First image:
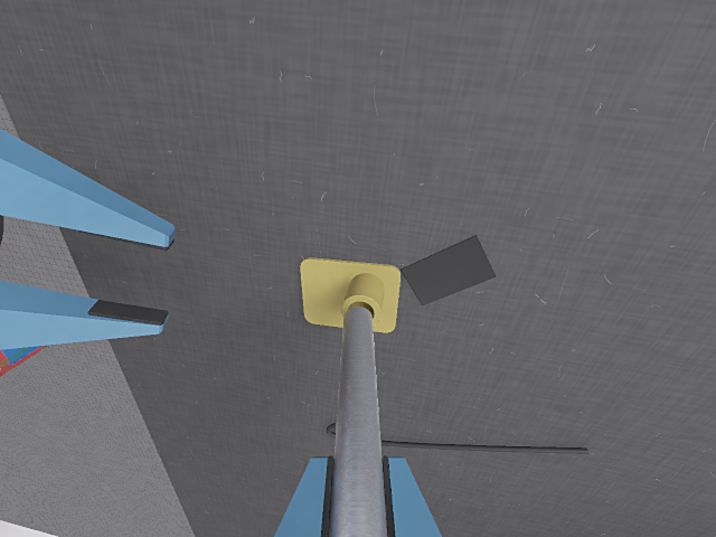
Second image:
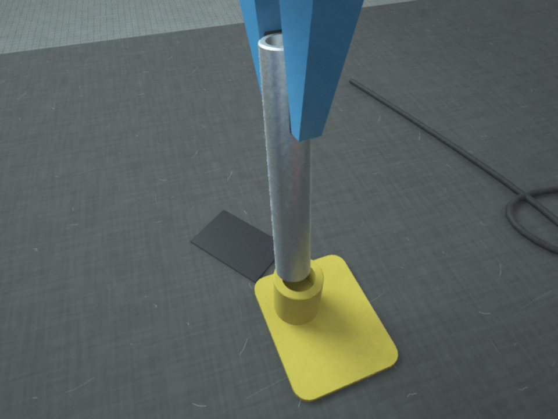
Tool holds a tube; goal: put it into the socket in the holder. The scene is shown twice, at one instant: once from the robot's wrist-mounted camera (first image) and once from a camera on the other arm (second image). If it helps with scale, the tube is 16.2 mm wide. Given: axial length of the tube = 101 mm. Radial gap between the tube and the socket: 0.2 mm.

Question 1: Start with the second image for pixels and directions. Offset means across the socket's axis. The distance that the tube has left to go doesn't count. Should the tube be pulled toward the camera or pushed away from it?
pushed
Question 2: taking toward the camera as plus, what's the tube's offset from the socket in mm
+2 mm
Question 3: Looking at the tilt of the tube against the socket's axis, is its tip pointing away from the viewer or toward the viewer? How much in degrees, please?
Toward, 8°
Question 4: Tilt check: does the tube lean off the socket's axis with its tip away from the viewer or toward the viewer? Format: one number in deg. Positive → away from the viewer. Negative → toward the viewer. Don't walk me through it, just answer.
-8
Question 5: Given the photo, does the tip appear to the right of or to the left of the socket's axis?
Left
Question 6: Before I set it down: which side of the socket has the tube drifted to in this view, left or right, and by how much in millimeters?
Left, 3 millimeters
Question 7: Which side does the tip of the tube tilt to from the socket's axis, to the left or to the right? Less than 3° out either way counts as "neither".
Right
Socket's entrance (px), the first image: (360, 312)
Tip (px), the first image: (357, 318)
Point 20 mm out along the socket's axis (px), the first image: (355, 335)
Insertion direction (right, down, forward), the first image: [0.16, -0.47, 0.87]
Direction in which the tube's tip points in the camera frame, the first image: [0.00, -0.48, 0.88]
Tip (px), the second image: (293, 268)
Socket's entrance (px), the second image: (298, 276)
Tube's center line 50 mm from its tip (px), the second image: (289, 180)
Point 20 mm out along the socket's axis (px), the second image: (300, 252)
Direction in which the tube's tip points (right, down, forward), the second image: [0.05, 0.77, 0.64]
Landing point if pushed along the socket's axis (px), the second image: (292, 279)
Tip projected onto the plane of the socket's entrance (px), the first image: (360, 308)
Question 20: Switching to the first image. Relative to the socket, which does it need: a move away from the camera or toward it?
away
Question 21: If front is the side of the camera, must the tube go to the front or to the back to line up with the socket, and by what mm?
To the back, 3 mm.
